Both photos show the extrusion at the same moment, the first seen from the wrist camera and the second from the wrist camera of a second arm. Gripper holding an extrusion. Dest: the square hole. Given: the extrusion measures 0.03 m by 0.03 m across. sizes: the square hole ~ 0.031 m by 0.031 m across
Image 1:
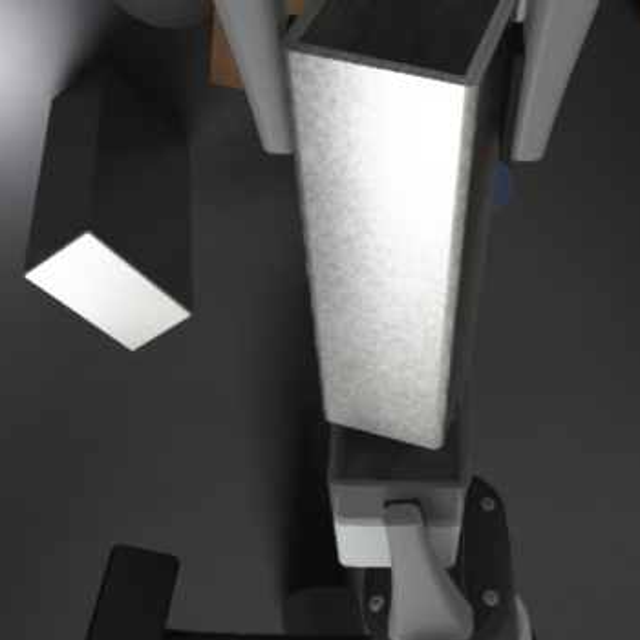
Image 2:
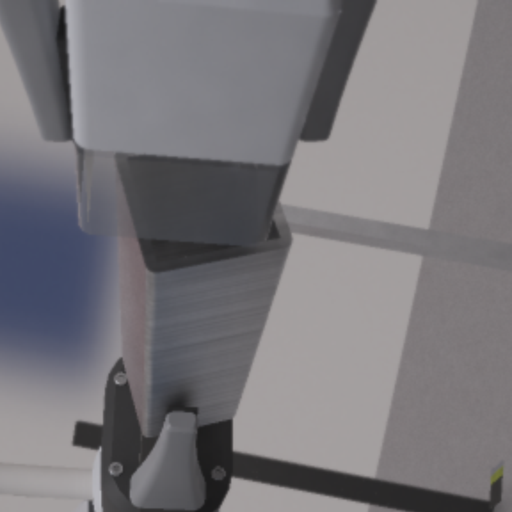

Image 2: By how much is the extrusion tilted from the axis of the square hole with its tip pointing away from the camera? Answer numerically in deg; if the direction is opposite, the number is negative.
-0.5
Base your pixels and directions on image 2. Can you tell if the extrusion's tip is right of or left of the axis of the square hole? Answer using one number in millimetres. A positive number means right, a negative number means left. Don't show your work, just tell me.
+6
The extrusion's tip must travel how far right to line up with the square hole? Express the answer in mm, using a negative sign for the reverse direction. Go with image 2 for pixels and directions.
-6
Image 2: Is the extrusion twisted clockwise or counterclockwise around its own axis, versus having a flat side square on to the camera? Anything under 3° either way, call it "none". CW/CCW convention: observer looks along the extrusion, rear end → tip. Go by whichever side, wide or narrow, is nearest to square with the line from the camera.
clockwise
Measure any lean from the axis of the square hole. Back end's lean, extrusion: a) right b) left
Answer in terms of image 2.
a
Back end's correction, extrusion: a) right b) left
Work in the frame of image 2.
b
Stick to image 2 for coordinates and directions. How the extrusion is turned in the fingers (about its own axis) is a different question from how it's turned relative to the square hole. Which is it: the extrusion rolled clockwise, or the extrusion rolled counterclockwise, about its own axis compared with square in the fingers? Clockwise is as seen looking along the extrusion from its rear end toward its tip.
clockwise
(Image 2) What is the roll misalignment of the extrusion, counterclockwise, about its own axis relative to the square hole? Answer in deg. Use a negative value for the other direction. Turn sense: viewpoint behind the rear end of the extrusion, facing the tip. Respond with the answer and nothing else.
-16.1
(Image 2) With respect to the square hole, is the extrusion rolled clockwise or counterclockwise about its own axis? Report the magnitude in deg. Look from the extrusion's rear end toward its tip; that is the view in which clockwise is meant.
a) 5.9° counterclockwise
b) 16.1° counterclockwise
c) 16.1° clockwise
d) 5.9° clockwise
c
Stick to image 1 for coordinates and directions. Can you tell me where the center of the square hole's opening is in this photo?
(399, 427)
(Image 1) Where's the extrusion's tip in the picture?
(399, 386)
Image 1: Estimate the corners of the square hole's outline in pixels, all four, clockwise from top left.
(342, 376), (459, 379), (461, 482), (334, 479)
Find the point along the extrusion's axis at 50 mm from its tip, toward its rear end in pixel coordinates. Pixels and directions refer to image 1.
(401, 234)
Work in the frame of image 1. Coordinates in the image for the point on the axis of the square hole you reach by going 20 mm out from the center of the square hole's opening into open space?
(399, 381)
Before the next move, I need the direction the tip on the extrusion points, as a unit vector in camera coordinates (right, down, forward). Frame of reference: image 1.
[-0.03, 0.55, 0.84]
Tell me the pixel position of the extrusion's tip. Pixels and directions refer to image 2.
(202, 197)
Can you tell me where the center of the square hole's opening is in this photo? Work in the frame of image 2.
(176, 163)
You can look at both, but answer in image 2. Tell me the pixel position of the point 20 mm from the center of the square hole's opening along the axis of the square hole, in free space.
(168, 225)
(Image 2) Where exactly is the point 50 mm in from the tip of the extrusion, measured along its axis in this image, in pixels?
(187, 316)
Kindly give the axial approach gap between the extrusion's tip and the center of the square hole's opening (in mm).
9 mm
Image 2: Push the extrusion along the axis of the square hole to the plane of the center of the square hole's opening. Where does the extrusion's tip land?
(207, 167)
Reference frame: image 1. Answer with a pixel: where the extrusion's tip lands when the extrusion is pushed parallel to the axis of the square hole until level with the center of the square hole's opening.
(398, 407)
